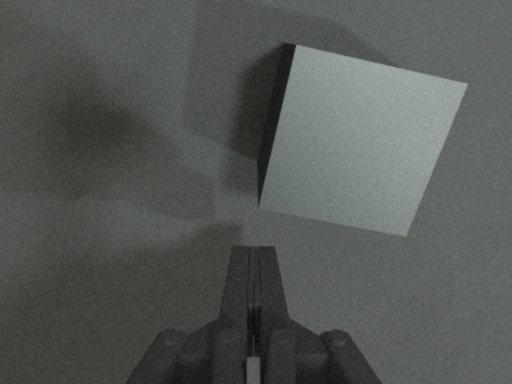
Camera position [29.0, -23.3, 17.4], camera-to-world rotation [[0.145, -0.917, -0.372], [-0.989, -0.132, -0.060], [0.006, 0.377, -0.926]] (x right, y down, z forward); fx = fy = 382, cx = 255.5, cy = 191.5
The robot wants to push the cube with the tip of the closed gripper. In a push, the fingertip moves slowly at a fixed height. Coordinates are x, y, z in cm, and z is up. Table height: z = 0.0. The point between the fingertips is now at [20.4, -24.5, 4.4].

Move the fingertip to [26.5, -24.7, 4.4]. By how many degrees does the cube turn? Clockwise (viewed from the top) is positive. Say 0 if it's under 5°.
44

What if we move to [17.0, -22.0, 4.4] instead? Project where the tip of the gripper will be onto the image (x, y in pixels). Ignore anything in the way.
[185, 328]
